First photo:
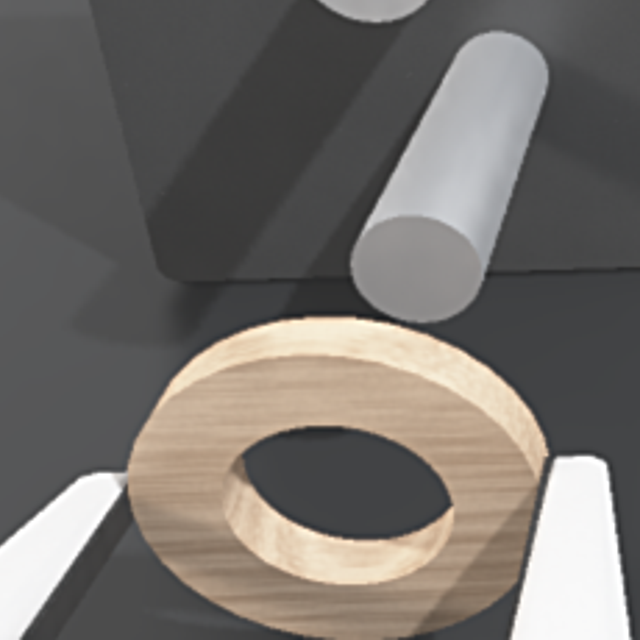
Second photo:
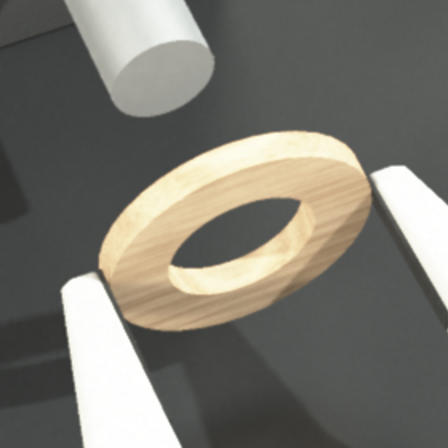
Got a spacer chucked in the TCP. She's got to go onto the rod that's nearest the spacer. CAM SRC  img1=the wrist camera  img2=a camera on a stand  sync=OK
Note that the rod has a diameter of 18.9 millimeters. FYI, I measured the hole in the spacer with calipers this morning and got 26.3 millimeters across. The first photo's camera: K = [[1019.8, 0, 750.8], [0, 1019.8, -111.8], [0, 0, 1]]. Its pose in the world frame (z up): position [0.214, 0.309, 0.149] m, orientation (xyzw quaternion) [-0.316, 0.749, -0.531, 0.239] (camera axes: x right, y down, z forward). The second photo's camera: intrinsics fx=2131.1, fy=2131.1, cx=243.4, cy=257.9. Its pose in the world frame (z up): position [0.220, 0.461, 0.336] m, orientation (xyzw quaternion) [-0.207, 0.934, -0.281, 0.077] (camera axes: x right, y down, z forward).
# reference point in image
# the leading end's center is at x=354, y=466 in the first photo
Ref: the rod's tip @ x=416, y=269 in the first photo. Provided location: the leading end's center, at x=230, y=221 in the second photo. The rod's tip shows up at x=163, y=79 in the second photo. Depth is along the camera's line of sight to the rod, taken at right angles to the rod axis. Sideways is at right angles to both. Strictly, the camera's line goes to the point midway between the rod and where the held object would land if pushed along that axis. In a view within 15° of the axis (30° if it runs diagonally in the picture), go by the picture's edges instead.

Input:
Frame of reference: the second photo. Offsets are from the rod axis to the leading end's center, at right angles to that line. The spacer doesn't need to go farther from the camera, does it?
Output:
No, it doesn't.

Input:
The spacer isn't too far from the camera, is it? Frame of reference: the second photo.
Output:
Yes, it is.

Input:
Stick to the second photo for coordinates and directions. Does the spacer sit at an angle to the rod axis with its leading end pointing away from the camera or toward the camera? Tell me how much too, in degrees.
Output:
3° toward

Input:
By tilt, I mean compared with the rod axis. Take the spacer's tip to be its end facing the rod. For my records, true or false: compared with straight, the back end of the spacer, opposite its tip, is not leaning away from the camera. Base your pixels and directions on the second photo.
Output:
False
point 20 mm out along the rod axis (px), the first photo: x=371, y=375
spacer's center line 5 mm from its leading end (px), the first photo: x=339, y=504
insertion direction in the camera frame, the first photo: [-0.02, -0.32, 0.95]
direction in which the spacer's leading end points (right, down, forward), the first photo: [-0.02, -0.38, 0.93]
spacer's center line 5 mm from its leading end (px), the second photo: x=241, y=245
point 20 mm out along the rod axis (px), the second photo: x=206, y=164
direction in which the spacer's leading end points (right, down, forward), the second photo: [-0.38, -0.79, 0.48]
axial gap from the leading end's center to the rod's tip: 29.2 mm
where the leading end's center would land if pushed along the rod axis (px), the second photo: x=166, y=95
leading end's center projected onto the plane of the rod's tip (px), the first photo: x=423, y=296
